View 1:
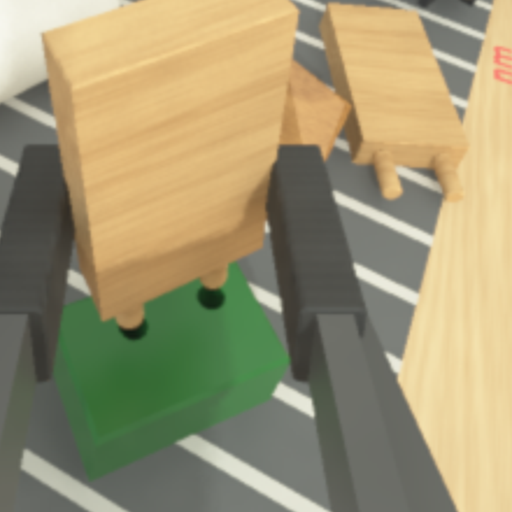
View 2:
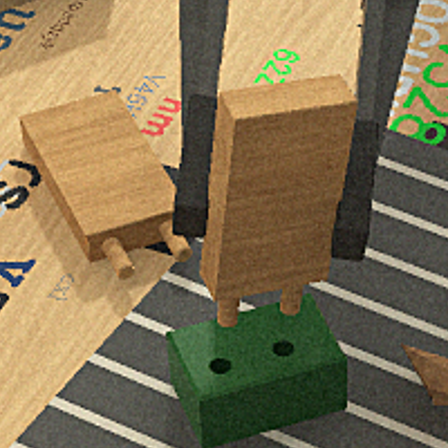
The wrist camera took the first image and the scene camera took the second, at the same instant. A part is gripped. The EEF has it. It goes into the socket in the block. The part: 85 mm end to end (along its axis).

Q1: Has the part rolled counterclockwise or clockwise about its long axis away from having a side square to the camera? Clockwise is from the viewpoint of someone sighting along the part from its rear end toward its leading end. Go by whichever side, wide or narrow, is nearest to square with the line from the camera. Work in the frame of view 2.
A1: Counterclockwise
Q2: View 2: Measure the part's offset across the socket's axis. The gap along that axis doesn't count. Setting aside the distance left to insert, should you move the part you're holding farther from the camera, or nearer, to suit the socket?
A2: Nearer
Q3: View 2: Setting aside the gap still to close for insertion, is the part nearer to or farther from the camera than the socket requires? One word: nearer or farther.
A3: farther
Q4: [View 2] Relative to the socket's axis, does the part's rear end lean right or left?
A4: Right
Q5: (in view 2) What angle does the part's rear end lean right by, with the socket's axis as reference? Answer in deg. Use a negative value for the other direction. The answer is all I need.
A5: 8
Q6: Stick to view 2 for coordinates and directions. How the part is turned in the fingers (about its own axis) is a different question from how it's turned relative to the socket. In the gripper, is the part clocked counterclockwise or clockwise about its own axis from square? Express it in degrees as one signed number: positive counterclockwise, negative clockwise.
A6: 26
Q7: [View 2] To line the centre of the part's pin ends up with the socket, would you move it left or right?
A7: Left
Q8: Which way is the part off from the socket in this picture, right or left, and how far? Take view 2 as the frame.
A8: Right, 3 mm
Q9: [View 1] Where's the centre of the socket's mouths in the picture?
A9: [173, 310]
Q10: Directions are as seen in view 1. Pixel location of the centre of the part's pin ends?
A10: [171, 295]
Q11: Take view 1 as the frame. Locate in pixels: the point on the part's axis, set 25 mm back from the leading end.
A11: [171, 236]
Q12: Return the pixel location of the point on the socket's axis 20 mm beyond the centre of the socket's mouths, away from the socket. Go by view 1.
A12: [184, 267]
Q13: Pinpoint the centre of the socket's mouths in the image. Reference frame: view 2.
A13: [252, 356]
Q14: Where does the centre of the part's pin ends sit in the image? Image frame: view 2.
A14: [258, 315]
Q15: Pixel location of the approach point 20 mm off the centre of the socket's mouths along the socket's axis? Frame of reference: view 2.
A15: [249, 311]
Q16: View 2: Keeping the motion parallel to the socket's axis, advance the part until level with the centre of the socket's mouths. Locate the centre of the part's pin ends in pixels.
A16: [260, 348]
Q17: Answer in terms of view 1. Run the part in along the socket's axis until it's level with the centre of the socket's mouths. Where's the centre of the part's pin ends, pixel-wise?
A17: [164, 325]
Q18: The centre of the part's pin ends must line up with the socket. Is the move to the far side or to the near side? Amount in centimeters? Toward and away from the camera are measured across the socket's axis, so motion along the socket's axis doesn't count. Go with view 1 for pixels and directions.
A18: Far side, 0.4 cm
